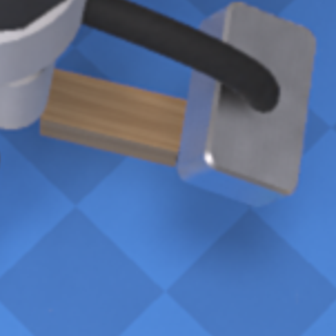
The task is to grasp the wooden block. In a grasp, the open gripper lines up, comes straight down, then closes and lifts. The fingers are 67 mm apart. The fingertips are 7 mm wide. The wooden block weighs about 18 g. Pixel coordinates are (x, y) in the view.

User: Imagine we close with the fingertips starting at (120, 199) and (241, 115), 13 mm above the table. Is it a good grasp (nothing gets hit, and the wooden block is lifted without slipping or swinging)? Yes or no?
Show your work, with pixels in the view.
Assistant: Way in: clear.
The fingers overlap it by 7 mm from their tips.
They meet a corner or a slope.
That's too steep for friction to hold.
Answer: No
